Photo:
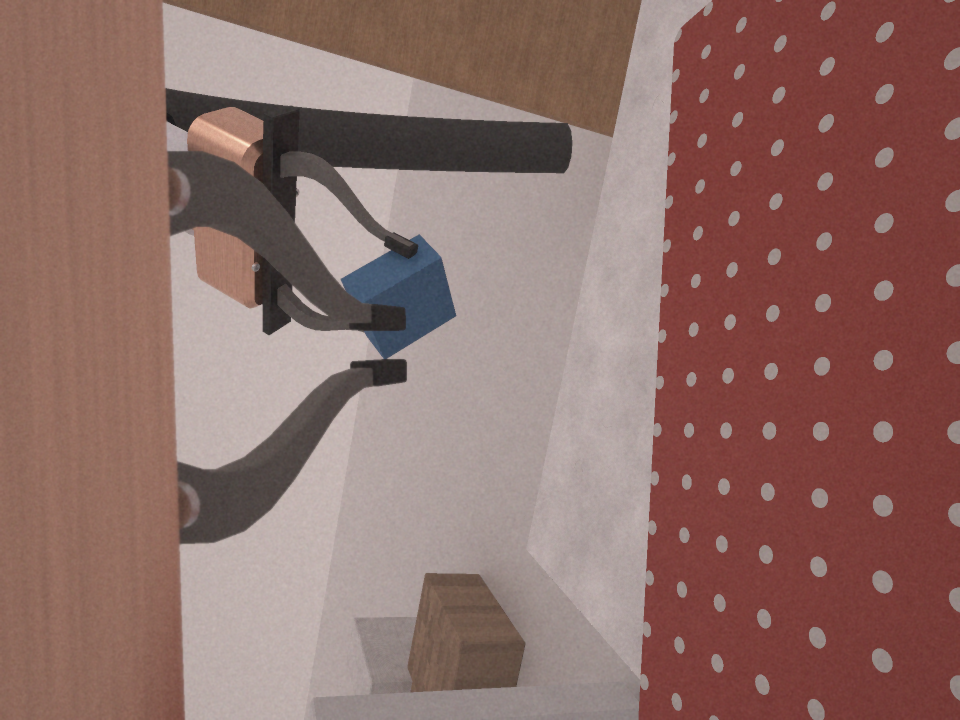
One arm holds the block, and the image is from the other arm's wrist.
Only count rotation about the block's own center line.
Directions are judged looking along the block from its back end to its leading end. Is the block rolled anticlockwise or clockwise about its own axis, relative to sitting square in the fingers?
clockwise
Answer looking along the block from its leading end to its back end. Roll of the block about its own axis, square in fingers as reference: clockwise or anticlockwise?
anticlockwise
